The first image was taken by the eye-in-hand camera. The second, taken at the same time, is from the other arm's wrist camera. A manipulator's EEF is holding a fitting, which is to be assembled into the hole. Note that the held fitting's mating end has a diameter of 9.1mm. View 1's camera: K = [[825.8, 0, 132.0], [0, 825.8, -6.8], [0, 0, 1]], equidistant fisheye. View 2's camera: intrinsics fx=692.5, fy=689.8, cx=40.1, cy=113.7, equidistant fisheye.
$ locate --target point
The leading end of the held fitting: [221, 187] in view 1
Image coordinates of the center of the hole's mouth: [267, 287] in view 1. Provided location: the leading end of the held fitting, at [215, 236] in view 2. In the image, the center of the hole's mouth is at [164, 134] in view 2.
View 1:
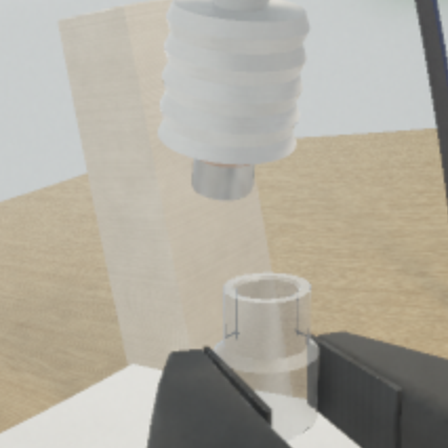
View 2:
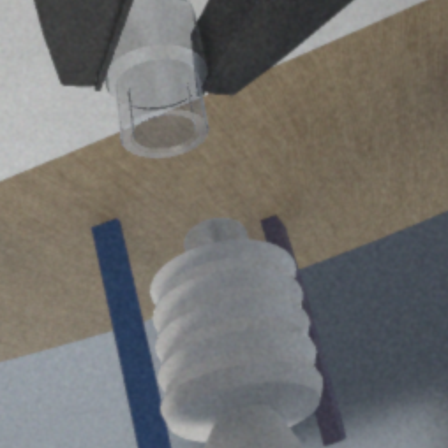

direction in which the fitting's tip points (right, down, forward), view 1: [-0.06, 0.98, 0.20]
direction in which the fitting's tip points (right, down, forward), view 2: [0.02, -0.67, 0.74]
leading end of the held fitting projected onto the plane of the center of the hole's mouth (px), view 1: [222, 286]
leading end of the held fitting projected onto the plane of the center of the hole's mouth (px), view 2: [200, 144]
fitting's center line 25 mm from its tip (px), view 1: [237, 23]
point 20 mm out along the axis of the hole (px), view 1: [266, 158]
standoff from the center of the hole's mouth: 16 mm
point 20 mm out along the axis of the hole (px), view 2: [181, 259]
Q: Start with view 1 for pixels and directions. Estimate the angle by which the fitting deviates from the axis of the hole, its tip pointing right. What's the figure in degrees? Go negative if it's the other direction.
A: -7
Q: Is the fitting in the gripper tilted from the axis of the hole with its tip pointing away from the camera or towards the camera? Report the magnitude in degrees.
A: away, 11°
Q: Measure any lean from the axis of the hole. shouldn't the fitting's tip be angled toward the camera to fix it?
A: yes
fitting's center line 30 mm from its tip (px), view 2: [247, 433]
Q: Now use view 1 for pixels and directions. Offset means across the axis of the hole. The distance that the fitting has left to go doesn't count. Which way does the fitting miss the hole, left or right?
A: left
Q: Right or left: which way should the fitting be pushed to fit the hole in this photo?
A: It should be pushed to the right.
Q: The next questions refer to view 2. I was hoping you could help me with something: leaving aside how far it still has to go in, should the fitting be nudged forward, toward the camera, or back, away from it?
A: forward
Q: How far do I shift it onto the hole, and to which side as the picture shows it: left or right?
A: 5 mm to the left
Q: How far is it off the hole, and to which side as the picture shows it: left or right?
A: 5 mm to the right
